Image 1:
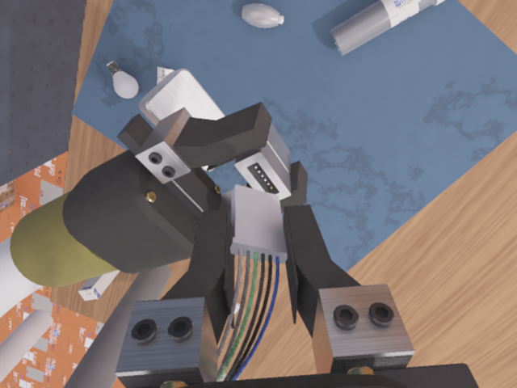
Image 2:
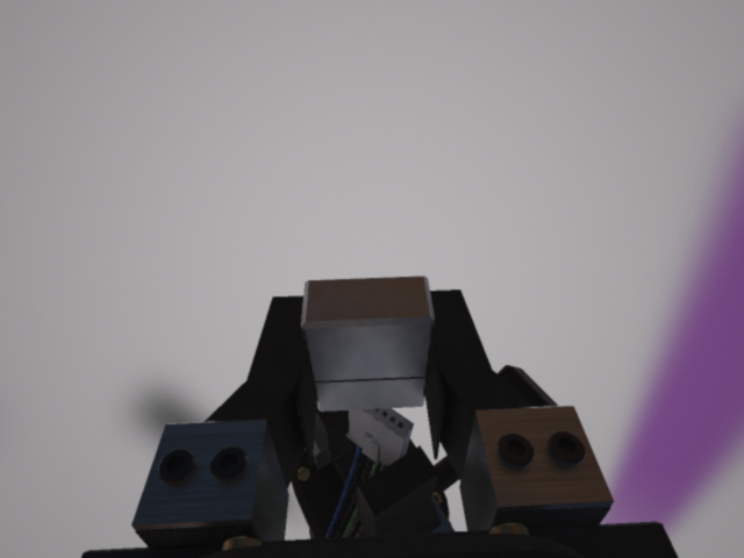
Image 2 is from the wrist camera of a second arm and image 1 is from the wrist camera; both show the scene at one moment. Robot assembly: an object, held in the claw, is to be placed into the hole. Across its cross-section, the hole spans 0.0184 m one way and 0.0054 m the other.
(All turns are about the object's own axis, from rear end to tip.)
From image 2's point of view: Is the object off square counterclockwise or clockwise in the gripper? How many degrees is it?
counterclockwise, 23°
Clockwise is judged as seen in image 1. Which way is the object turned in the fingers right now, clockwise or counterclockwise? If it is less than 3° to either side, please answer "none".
clockwise
